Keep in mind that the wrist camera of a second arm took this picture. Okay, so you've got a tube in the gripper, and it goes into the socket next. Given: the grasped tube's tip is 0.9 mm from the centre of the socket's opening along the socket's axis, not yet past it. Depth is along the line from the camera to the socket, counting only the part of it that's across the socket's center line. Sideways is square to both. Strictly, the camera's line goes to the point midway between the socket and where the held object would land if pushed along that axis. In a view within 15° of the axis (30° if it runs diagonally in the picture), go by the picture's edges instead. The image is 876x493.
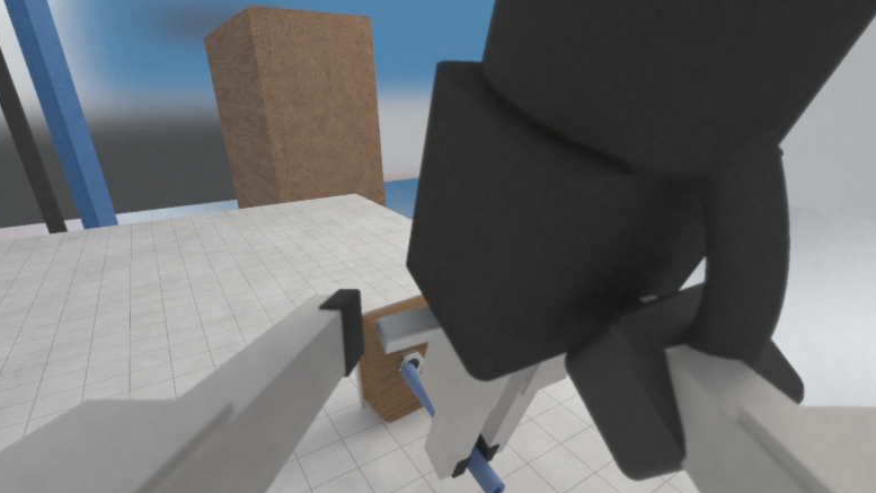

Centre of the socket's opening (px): (412, 365)
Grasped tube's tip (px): (407, 370)
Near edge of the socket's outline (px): (408, 361)
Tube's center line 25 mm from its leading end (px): (424, 393)
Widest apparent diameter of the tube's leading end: 15 px
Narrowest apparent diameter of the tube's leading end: 11 px
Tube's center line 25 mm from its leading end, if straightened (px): (430, 389)
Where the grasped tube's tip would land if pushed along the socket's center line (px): (406, 369)

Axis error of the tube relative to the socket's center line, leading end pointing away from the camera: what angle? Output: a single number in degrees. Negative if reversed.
2
